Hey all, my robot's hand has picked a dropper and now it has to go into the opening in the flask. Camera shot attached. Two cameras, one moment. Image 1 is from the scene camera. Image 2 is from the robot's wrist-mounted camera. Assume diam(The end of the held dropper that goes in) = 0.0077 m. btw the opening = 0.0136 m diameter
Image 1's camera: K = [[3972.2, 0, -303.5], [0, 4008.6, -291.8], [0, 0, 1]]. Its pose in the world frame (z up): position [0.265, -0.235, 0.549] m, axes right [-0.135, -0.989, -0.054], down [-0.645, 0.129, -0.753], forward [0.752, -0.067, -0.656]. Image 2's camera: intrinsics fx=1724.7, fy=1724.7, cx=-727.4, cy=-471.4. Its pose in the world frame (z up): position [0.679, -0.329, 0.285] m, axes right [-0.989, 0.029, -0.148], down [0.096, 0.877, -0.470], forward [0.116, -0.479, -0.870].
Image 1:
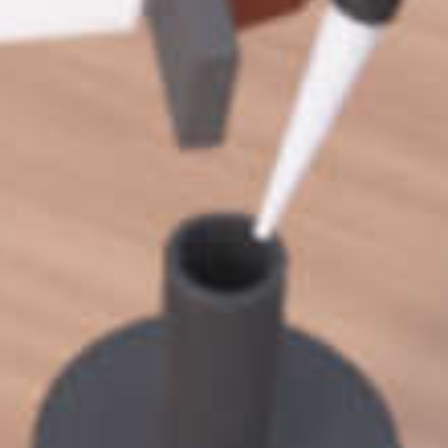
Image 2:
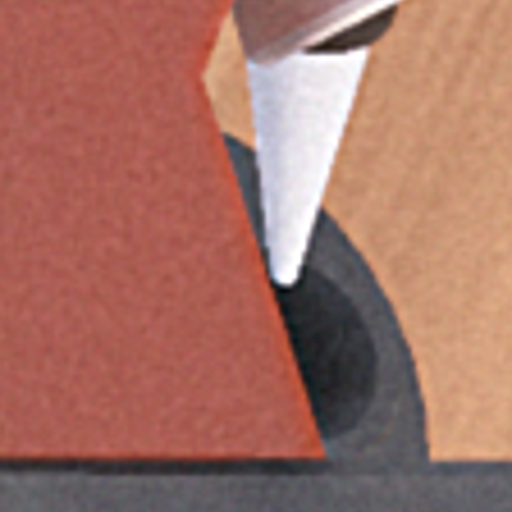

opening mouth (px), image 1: (225, 255)
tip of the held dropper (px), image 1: (261, 234)
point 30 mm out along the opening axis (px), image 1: (232, 106)
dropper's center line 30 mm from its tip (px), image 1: (338, 58)
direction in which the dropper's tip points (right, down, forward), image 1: [-0.28, 0.85, 0.45]
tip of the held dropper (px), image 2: (282, 273)
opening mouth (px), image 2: (281, 346)
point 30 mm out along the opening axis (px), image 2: (452, 318)
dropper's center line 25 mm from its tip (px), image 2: (298, 103)
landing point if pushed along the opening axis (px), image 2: (265, 277)
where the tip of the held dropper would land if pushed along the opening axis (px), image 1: (260, 252)
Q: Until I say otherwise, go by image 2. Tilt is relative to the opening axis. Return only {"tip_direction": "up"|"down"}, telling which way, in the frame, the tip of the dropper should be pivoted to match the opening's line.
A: {"tip_direction": "up"}
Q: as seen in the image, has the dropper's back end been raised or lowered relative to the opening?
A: it's been raised.
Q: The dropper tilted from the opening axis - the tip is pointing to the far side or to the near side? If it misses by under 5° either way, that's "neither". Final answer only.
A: far side
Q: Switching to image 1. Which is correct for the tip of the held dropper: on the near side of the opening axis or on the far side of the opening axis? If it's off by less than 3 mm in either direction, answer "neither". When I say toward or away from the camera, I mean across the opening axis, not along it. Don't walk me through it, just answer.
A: neither
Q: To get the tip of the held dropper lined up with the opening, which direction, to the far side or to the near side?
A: near side
